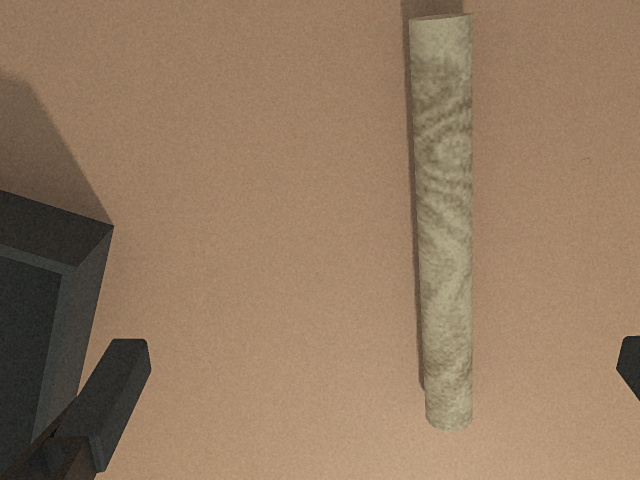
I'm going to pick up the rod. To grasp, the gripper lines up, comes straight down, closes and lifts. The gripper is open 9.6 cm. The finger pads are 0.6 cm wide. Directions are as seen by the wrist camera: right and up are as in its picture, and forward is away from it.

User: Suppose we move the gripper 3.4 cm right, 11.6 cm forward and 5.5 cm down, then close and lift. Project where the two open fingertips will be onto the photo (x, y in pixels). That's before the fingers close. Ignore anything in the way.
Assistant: (317, 432) and (554, 431)

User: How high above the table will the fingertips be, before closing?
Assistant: 1.1 cm

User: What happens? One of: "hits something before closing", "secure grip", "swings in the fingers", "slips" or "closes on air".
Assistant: closes on air
